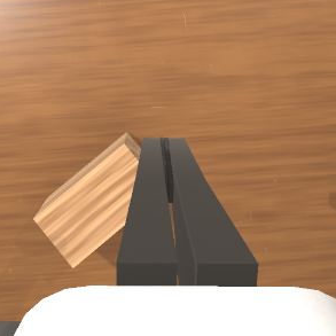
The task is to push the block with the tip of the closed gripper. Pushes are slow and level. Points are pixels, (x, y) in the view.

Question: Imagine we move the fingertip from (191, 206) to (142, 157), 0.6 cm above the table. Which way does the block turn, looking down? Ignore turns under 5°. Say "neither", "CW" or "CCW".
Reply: CCW
